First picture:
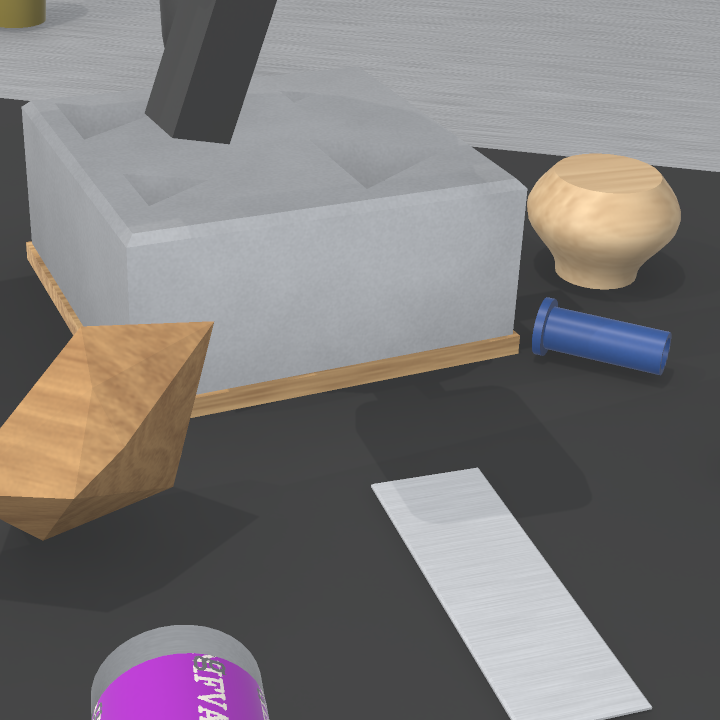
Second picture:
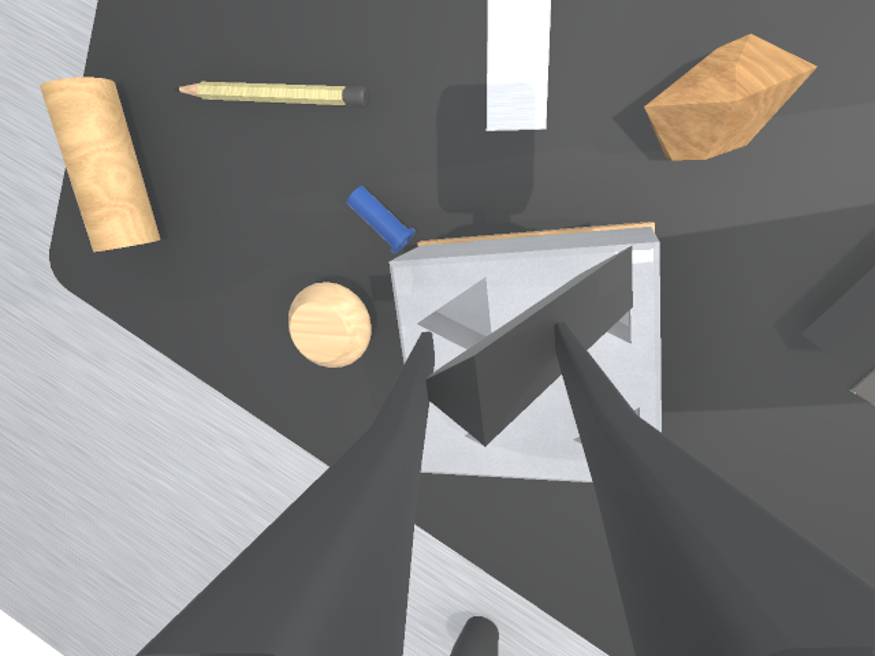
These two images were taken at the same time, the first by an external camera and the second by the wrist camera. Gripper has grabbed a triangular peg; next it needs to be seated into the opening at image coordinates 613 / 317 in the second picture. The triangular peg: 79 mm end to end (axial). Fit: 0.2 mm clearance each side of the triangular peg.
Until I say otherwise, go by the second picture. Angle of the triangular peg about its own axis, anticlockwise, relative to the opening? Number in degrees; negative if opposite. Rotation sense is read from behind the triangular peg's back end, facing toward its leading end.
-1.2
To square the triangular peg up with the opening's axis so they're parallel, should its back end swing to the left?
no
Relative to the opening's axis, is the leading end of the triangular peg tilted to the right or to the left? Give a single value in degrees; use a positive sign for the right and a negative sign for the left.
20.2
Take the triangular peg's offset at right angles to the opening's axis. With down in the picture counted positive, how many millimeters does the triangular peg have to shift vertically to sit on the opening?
17.9 mm
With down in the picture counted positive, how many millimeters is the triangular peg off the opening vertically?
-17.9 mm
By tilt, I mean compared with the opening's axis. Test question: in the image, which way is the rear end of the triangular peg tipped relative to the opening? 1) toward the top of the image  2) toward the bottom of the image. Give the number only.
2
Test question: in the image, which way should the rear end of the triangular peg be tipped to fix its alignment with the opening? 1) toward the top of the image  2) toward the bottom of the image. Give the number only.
1
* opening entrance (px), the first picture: (160, 186)
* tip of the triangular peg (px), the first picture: (182, 131)
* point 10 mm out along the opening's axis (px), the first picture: (158, 141)
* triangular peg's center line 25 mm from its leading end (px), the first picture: (221, 9)
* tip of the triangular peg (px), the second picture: (614, 275)
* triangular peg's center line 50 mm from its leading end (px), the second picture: (531, 338)
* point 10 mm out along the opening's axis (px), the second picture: (613, 326)
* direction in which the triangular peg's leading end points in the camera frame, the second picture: [0.60, -0.34, 0.72]
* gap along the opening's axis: 18.6 mm
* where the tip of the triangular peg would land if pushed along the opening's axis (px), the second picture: (613, 263)
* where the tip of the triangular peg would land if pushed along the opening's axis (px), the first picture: (184, 218)
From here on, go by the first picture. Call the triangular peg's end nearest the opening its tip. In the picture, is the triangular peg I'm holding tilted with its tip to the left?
Yes
